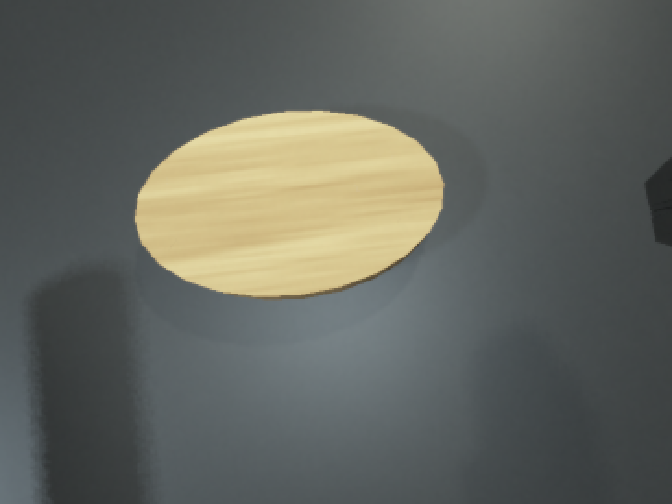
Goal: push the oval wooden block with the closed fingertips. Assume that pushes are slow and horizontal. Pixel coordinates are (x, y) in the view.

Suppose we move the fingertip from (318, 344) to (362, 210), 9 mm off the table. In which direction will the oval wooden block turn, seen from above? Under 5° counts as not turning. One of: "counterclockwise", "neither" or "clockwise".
counterclockwise
